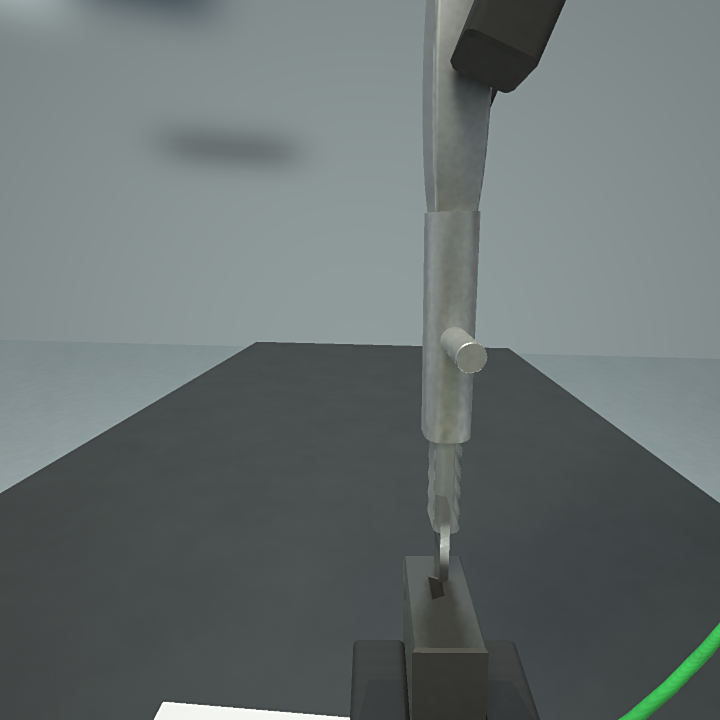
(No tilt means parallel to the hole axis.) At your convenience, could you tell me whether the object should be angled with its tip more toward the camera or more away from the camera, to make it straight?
Toward

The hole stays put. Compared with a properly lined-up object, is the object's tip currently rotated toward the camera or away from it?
The tip is rotated 3° away from the camera.

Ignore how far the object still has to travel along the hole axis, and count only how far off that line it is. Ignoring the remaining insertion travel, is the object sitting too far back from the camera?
Yes.

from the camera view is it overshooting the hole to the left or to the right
to the right
